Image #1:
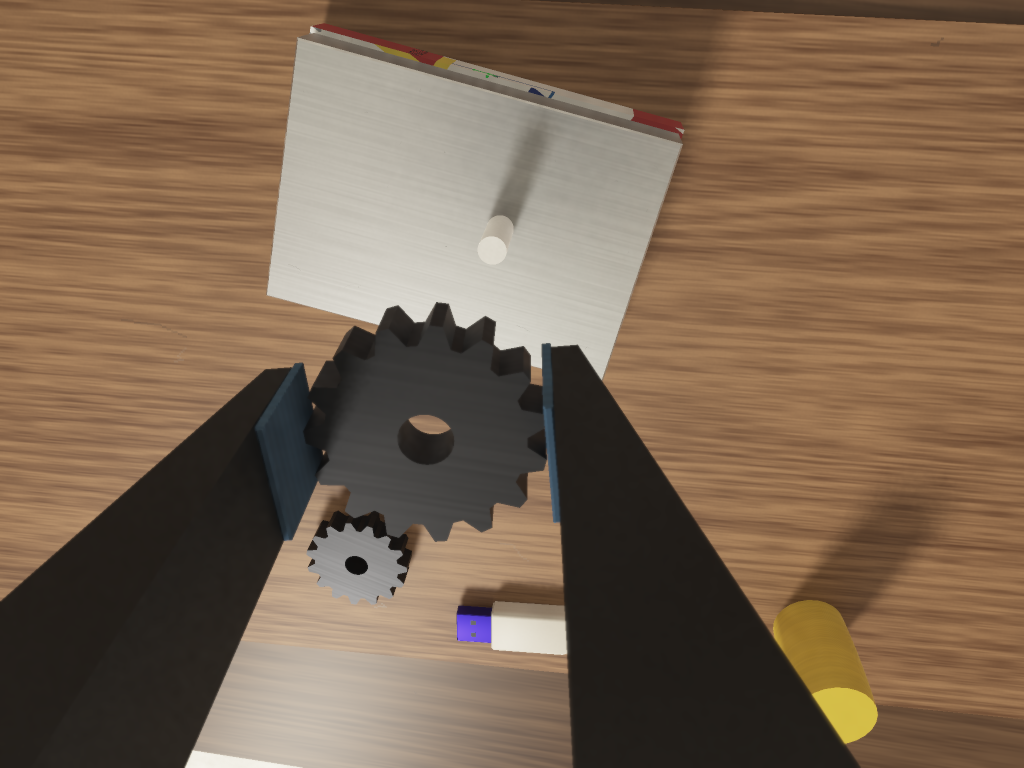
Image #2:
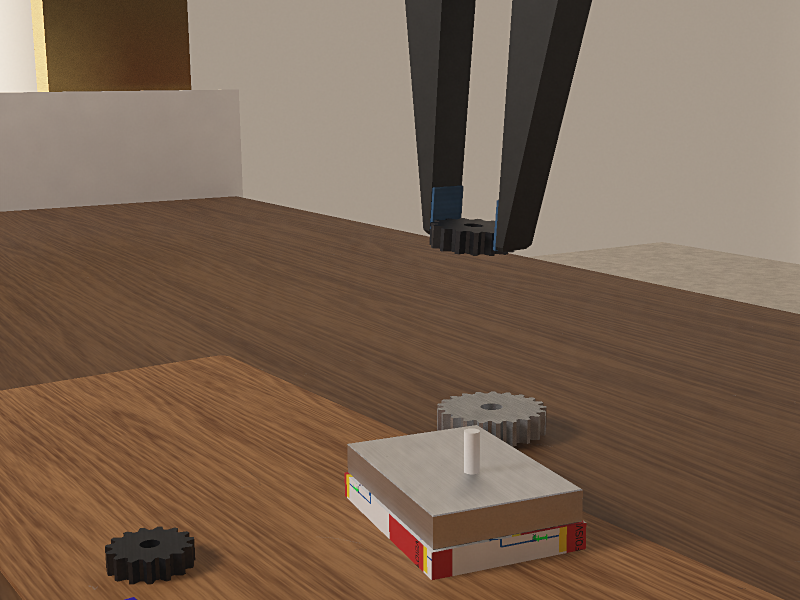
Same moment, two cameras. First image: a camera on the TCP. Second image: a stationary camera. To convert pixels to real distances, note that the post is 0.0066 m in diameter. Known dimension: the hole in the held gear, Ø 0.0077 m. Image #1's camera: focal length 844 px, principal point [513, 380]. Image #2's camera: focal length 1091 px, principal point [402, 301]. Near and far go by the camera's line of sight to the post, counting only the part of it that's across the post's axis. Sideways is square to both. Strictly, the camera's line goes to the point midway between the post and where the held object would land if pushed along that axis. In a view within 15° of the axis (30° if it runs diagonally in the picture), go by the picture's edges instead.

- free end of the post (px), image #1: [492, 250]
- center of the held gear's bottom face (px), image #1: [432, 410]
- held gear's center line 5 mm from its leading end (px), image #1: [428, 427]
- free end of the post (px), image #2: [471, 430]
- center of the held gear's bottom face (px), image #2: [471, 247]
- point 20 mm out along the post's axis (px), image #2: [471, 383]
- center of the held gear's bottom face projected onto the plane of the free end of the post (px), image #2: [471, 431]
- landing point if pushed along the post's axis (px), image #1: [492, 251]

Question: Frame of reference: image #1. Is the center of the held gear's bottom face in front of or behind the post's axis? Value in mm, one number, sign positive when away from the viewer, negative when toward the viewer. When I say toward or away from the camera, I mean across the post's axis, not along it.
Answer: 0.1

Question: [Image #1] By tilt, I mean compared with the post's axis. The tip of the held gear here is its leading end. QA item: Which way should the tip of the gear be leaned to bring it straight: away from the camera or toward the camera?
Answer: The tip should be leaned 3° toward the camera.

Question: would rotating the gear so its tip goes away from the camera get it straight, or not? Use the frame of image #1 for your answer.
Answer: no
